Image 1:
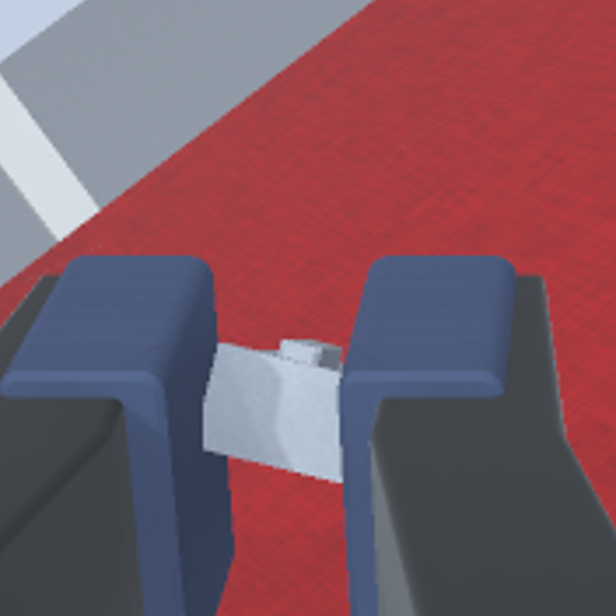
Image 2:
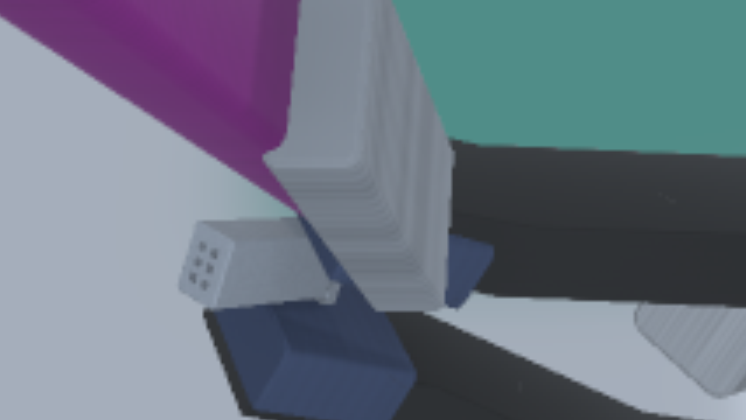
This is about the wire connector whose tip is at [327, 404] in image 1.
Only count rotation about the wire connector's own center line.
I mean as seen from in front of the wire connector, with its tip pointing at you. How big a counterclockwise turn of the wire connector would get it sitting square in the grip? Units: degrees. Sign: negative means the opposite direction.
-14
